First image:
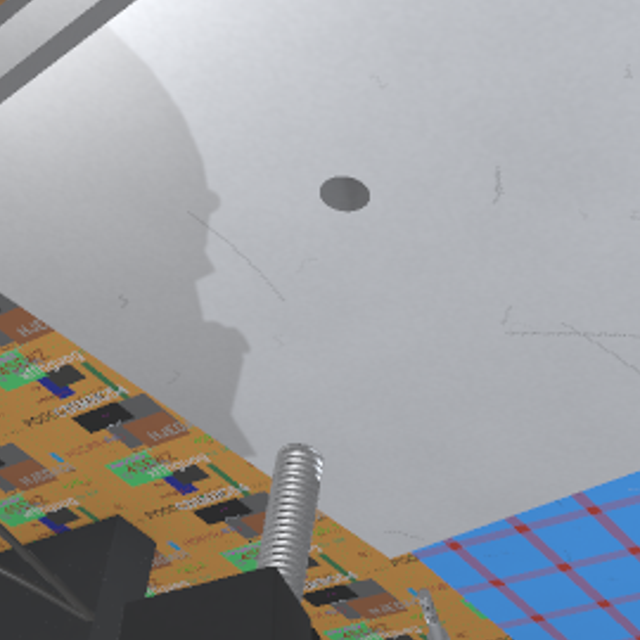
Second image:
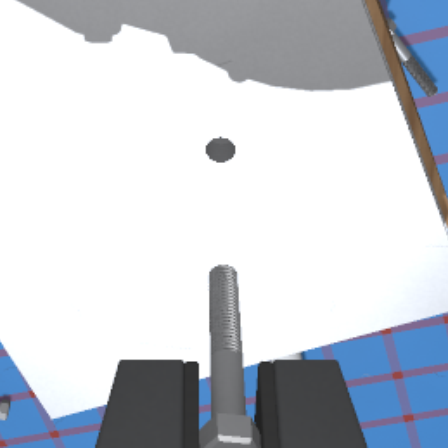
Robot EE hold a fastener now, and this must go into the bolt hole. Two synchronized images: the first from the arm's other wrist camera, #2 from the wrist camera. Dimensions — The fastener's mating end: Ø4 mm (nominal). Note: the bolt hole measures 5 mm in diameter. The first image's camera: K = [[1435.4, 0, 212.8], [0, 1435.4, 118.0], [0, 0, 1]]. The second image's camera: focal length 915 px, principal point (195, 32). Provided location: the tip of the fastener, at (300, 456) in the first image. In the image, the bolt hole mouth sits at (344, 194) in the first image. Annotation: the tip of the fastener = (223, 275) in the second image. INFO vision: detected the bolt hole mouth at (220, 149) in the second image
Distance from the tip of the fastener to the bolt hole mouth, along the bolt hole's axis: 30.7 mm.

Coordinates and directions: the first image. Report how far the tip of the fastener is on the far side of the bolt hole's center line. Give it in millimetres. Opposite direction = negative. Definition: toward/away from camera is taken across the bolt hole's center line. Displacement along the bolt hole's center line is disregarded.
-0.6
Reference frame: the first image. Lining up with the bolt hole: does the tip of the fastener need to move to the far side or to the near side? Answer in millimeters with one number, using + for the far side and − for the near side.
0.6
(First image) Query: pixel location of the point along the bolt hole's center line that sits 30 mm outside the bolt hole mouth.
(309, 454)
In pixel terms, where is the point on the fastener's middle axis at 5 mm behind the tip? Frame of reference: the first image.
(291, 508)
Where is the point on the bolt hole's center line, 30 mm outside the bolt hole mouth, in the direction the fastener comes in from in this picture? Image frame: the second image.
(216, 273)
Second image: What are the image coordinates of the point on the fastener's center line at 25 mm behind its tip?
(229, 429)
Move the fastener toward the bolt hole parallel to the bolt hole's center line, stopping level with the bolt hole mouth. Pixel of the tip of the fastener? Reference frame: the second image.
(225, 148)
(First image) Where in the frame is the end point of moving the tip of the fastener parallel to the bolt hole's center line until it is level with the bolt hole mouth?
(338, 188)
